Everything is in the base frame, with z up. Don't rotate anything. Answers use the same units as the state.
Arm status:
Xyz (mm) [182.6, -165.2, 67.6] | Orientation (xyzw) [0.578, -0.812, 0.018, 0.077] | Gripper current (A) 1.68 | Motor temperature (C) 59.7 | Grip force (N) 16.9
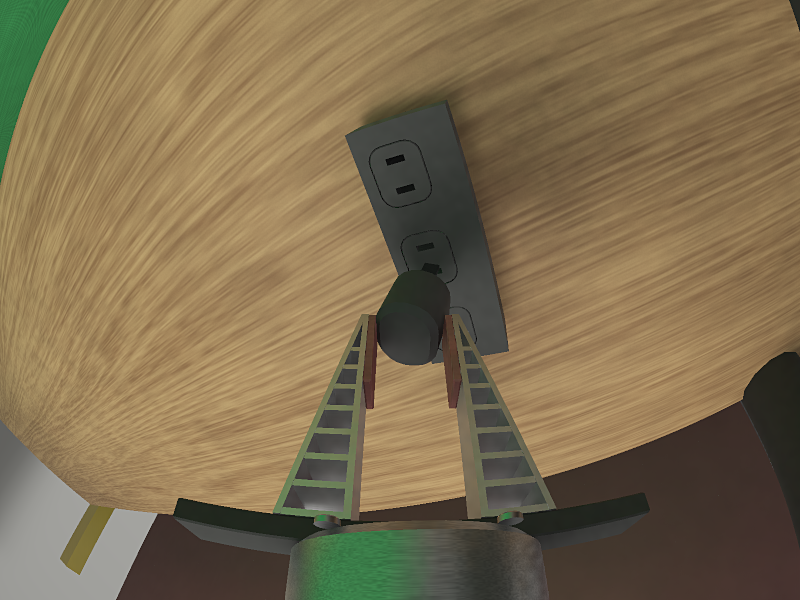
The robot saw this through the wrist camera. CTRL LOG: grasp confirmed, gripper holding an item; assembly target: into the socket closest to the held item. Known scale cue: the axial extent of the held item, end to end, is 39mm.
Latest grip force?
16.9 N
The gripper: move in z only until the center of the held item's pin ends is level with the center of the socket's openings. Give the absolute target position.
[182.6, -165.2, 59.7]
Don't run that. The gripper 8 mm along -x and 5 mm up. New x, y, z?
[174.6, -165.2, 72.6]
